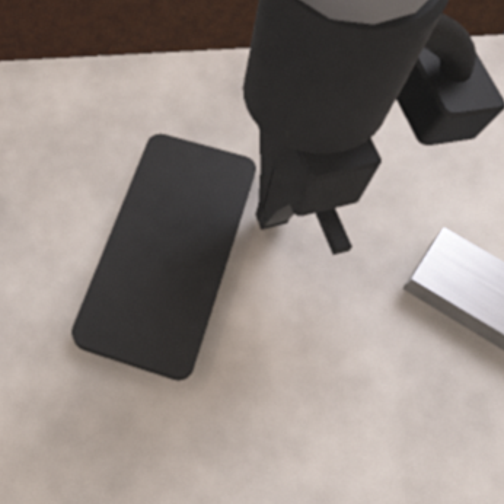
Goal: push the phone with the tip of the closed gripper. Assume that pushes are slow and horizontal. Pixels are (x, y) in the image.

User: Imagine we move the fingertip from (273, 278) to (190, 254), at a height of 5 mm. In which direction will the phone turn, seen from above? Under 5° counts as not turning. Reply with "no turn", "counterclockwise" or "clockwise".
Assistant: no turn
